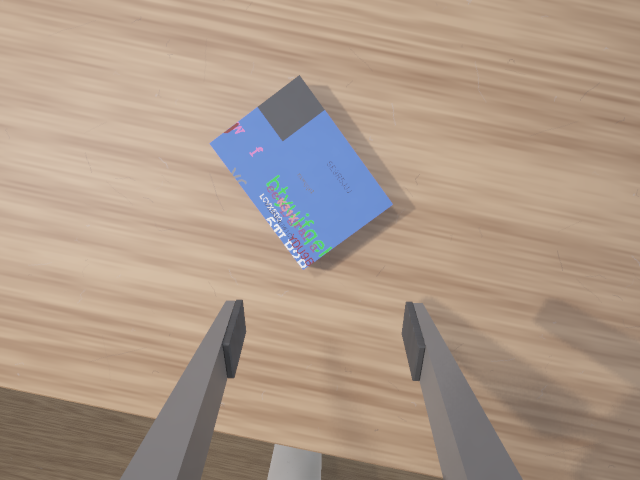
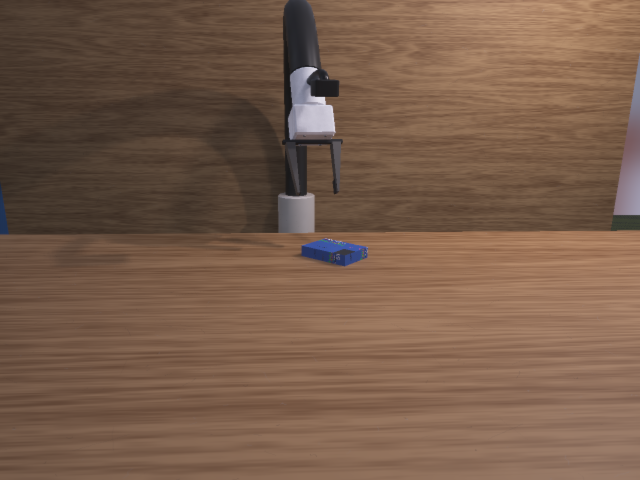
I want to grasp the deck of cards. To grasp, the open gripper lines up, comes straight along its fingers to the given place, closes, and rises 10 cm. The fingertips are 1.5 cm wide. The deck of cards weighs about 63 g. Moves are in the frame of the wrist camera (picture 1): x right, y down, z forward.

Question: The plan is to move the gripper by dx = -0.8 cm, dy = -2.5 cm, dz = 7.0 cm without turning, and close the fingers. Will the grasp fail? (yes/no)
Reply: yes

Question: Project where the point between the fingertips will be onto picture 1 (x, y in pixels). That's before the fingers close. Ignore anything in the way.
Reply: (307, 243)

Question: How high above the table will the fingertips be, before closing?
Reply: 1.7 cm
